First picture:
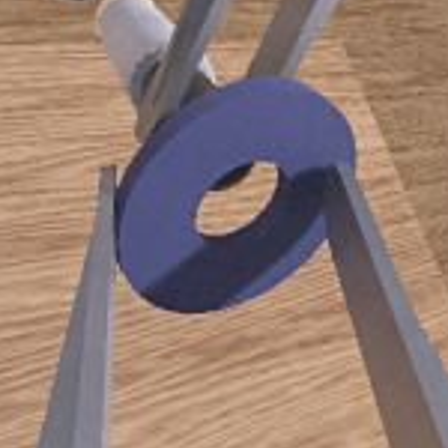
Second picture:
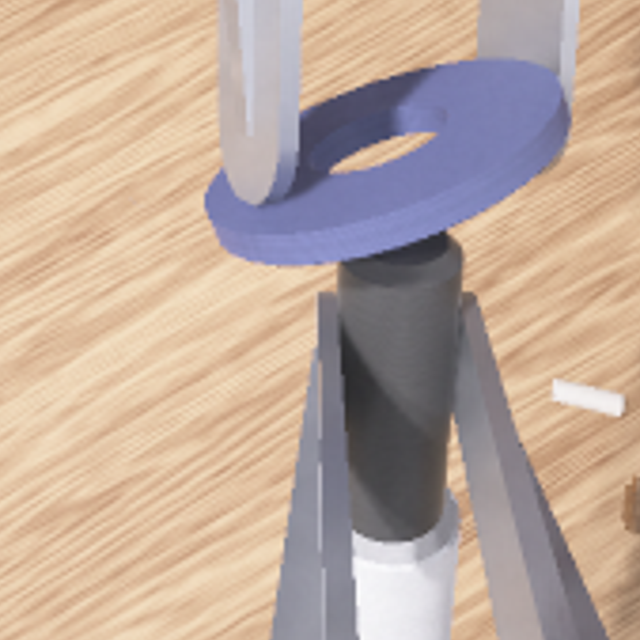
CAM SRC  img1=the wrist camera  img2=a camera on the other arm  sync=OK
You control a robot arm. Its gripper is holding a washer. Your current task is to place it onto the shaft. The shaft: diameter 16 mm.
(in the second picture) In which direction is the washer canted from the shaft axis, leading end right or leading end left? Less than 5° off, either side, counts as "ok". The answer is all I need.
right
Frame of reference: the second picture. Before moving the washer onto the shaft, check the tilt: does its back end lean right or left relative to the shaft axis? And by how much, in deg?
21° left
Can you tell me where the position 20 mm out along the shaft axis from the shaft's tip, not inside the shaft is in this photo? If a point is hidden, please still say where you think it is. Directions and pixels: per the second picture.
[409, 93]
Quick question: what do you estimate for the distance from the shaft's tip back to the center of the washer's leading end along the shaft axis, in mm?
9
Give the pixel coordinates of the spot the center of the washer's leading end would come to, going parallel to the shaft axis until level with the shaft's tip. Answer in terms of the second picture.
[385, 224]
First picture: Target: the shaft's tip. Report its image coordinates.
[219, 154]
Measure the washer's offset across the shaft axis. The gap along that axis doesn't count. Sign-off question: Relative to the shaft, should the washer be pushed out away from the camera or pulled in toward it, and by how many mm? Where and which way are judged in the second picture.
In toward the camera, 3 mm
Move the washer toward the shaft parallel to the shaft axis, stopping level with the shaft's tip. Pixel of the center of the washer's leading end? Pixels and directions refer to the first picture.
[220, 173]
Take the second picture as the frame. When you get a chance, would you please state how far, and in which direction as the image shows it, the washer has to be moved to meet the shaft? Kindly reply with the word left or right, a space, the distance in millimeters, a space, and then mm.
right 2 mm
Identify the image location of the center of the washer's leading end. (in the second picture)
[387, 166]
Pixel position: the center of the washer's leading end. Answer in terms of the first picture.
[232, 192]
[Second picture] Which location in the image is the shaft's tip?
[401, 238]
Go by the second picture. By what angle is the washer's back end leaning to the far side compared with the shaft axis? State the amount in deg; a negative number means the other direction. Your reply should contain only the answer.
5
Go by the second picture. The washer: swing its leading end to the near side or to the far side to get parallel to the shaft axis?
far side
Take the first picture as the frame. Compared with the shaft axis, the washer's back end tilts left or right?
right
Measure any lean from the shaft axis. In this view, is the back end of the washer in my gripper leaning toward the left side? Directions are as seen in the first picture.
No
